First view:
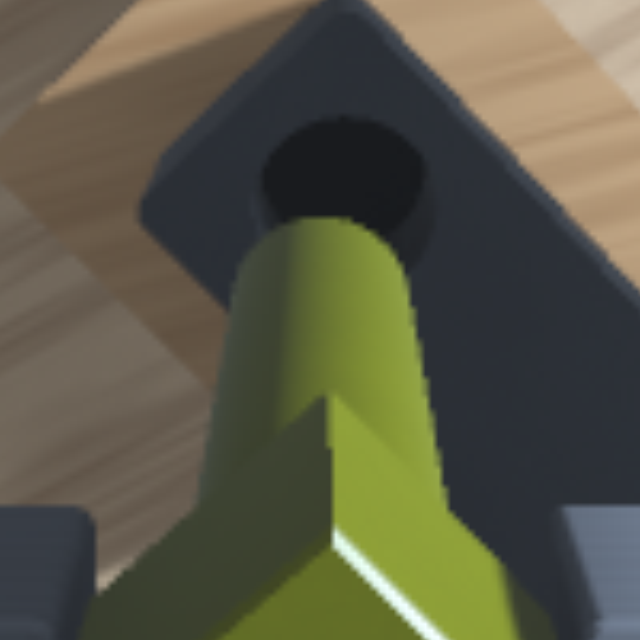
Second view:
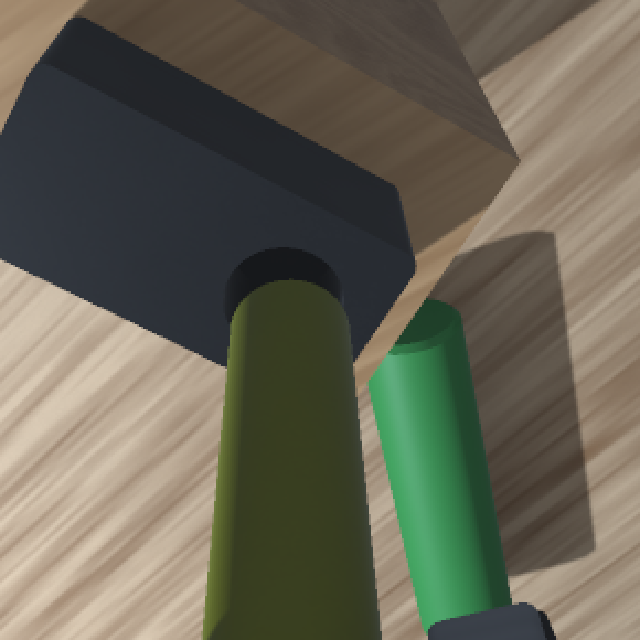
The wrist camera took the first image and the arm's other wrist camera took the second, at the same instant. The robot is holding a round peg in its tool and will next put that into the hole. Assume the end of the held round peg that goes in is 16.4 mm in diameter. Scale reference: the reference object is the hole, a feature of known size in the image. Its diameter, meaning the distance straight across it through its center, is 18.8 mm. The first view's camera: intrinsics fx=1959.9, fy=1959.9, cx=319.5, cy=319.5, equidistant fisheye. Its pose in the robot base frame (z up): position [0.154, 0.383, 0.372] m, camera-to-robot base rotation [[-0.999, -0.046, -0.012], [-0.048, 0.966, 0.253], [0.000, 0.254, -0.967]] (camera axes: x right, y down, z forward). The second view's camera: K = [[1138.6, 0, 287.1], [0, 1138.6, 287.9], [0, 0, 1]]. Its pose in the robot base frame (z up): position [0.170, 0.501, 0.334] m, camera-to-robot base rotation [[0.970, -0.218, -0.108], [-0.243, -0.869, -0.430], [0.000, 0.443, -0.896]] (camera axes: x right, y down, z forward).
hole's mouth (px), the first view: (345,207)
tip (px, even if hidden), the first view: (320,300)
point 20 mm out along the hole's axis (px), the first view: (348,250)
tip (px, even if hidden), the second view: (290,329)
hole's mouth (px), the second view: (283,302)
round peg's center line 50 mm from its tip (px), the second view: (291,570)
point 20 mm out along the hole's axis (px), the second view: (283,367)
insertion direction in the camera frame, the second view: [0.00, -0.44, 0.90]
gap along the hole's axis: 19 mm
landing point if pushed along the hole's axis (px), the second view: (289,270)
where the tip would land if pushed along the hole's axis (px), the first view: (320,255)
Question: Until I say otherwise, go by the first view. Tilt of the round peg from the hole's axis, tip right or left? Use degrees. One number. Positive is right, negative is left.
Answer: 0
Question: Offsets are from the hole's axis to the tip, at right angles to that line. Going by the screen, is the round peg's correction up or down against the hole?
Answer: The correction is up on the screen.
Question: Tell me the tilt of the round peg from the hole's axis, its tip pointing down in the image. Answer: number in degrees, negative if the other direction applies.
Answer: 0
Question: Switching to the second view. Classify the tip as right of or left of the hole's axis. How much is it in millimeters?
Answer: right, 1 mm
